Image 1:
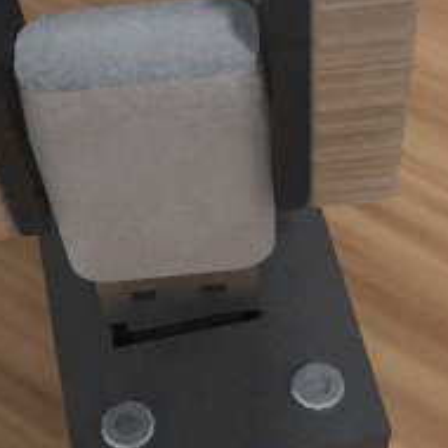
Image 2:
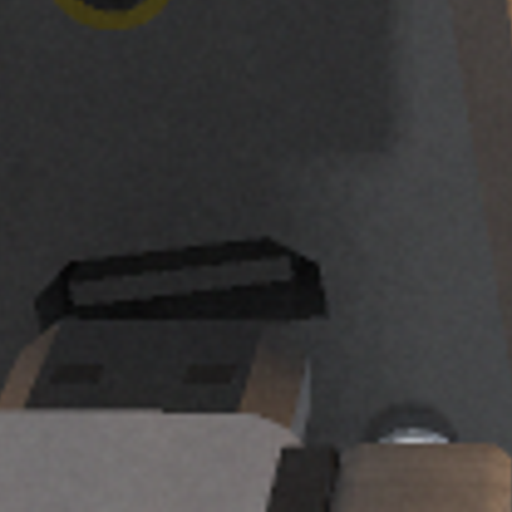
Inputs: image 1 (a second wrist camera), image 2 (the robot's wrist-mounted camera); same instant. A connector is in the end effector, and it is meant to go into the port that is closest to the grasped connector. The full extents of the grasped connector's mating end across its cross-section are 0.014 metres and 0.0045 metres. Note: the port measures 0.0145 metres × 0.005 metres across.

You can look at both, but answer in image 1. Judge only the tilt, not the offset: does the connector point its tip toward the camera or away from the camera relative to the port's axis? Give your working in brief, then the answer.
If it were straight, the connector would be seen about 31° from end-on
It's seen about 34° from end-on
Its rear end leans 34 - 31 = 3° away from the camera, so its tip points toward the camera
=> Toward

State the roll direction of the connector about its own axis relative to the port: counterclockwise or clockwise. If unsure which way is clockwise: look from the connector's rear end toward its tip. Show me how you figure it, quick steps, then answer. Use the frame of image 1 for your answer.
Across its tip, its midline runs from (107, 305) to (258, 290)
Matched to the port, that would run from (108, 313) to (256, 282)
So it's rolled about 8° clockwise
=> Clockwise

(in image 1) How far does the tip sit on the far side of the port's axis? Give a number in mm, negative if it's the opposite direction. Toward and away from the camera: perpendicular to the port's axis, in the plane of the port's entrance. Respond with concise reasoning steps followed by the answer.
Image 1: tip at (182, 297), port at (183, 311)
Image 2: tip at (166, 358), port at (178, 291)
Let g be the gap along the axis, d the offset away from image 1's camera, and s the offset to the right in image 1
s ≈ 0.1 mm
In image 1 it looks 1.2 mm out along the axis: 0.5 g + 0.87 d = 1.2
In image 2 it looks 2.9 mm out along the axis: 0.63 g - 0.72 d - 0.28 s = 2.9
Solving: g = 3.8 mm, d = -0.8 mm
=> -0.8

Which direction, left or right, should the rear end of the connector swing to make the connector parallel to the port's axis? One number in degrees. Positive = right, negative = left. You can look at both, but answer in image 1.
1
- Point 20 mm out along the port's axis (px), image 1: (164, 186)
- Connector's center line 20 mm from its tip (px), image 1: (156, 151)
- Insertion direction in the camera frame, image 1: [0.05, 0.46, 0.89]
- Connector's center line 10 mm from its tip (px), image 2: (114, 504)
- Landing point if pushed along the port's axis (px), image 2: (182, 305)
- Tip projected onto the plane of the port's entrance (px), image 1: (185, 317)
